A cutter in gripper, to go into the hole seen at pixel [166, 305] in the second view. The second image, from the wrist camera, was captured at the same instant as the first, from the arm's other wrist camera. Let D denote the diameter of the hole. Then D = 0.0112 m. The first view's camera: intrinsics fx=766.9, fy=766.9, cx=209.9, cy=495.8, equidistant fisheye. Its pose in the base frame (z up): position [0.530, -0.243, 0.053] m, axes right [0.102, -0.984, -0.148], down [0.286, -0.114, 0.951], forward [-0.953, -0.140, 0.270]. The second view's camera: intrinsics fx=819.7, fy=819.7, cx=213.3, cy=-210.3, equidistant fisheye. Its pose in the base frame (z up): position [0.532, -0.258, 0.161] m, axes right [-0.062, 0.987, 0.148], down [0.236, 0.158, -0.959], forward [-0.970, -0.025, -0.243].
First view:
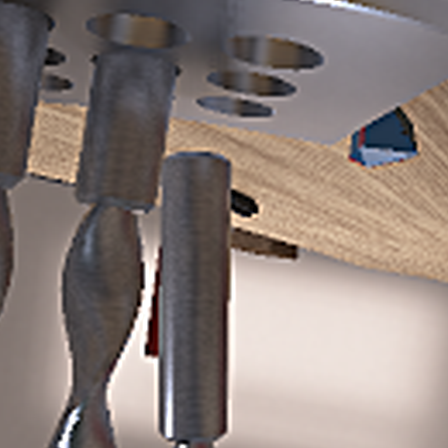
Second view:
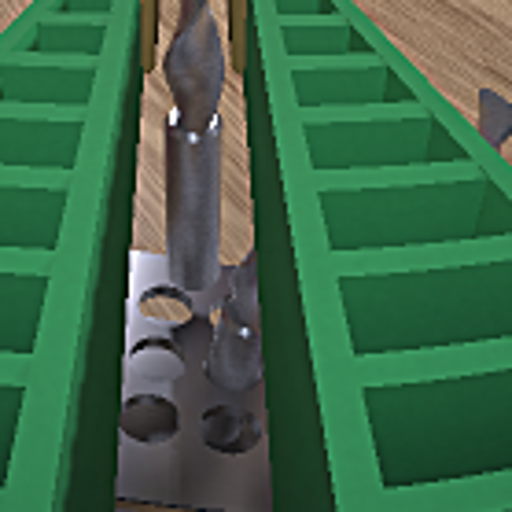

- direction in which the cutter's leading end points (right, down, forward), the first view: [0.01, -0.97, -0.26]
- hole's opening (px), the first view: (235, 107)
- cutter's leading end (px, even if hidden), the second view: (193, 275)
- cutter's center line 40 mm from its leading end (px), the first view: (193, 427)
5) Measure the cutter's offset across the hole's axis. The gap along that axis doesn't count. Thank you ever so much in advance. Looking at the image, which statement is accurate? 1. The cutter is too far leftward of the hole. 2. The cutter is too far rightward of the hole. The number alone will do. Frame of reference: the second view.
2
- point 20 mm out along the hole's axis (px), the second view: (178, 241)
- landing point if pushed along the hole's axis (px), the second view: (188, 298)
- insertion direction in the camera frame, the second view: [-0.15, 0.96, 0.24]
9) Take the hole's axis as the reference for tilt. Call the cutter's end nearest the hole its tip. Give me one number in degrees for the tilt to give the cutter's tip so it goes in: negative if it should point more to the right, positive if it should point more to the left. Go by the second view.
+7.5°
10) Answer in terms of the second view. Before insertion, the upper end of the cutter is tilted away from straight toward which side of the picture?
Left
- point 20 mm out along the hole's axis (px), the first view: (214, 242)
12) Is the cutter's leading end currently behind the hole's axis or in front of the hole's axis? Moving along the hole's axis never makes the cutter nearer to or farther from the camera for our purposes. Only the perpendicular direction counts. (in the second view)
behind
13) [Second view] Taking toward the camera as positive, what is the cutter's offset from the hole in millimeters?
-3.0 mm
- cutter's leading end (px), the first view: (196, 156)
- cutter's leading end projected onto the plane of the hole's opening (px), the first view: (204, 106)
